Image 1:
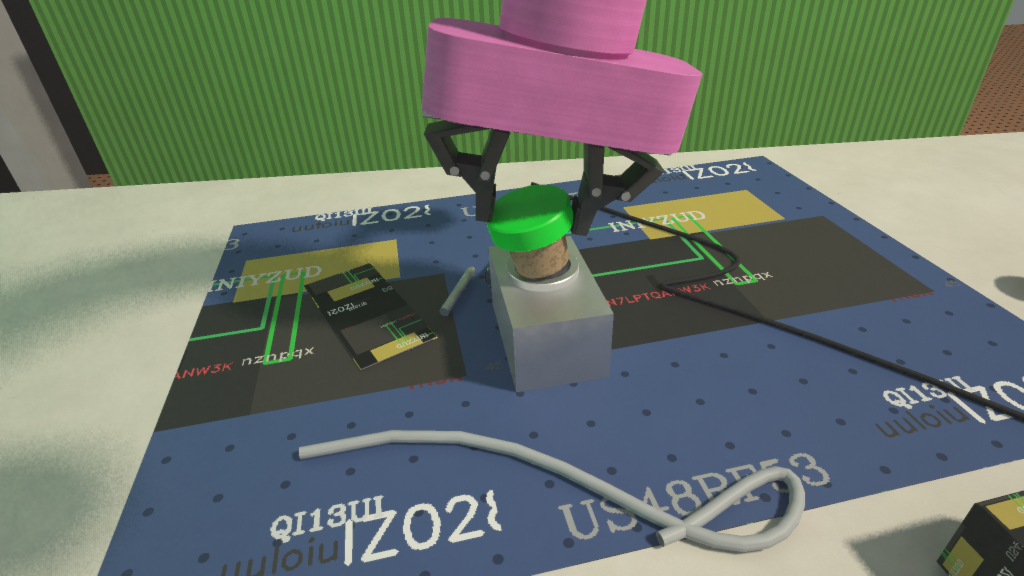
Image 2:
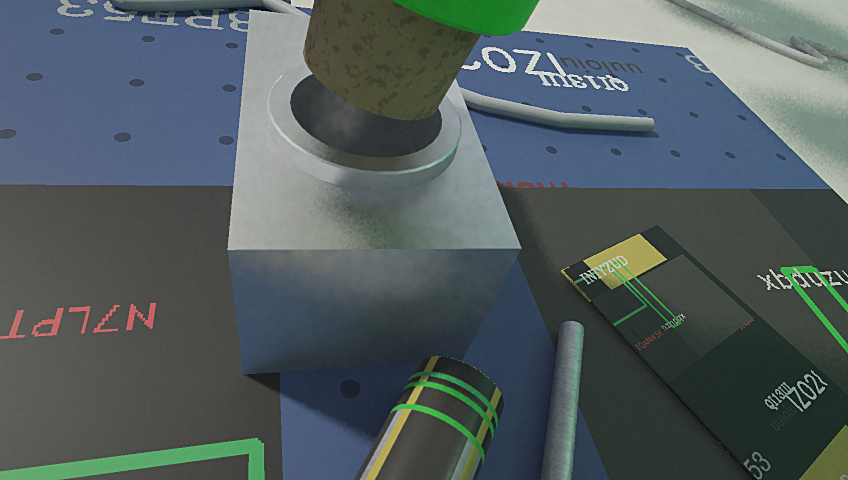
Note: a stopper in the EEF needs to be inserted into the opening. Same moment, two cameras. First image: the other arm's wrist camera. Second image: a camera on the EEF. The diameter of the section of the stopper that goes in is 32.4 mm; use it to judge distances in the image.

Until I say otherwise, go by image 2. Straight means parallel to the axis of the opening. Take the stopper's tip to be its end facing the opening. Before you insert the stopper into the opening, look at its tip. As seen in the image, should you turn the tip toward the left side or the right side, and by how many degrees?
The right side, 13 degrees
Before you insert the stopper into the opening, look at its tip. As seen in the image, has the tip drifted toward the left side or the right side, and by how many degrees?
The left side, 13 degrees
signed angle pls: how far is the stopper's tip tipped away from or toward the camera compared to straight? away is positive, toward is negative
-4°
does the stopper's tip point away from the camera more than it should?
no
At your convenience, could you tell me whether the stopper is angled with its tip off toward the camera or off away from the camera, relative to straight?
Toward
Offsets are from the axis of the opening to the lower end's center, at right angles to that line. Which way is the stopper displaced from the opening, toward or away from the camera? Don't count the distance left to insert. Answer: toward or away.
away
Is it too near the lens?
No
